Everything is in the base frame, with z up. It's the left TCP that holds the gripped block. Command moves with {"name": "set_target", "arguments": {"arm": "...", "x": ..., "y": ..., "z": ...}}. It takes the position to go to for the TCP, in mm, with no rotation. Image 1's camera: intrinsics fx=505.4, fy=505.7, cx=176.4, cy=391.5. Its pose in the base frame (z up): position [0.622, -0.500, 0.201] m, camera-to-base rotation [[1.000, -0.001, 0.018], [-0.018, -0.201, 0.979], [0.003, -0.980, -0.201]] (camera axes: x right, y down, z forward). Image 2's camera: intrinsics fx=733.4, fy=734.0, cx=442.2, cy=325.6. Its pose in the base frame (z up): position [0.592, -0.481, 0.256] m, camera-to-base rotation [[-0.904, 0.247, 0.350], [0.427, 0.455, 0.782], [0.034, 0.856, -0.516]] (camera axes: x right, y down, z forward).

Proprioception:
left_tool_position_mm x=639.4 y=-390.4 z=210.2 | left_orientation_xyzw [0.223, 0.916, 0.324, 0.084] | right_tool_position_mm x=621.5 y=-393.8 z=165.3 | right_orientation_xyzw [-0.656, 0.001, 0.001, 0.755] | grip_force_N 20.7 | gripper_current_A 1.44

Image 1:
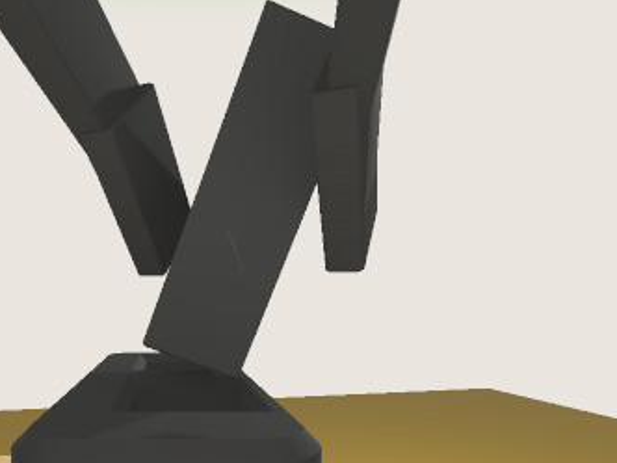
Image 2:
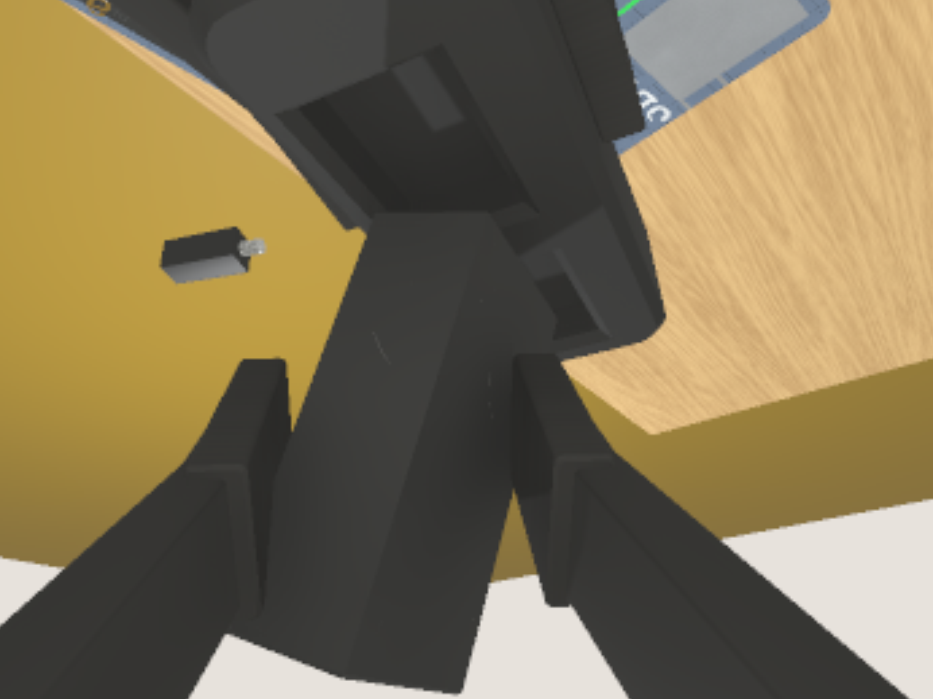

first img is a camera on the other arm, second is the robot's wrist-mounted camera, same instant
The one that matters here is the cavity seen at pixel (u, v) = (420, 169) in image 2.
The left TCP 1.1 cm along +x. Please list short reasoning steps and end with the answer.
Now at x=639.4 y=-390.4 z=210.2
Move by x=11.0 y=0.0 z=0.0
x: 639.4 + 11.0 = 650.4
y: -390.4 + 0.0 = -390.4
z: 210.2 + 0.0 = 210.2
=> {"name": "set_target", "arguments": {"arm": "left", "x": 650.4, "y": -390.4, "z": 210.2}}
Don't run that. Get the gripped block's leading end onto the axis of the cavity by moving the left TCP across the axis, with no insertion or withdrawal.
{"name": "set_target", "arguments": {"arm": "left", "x": 638.8, "y": -409.6, "z": 210.7}}
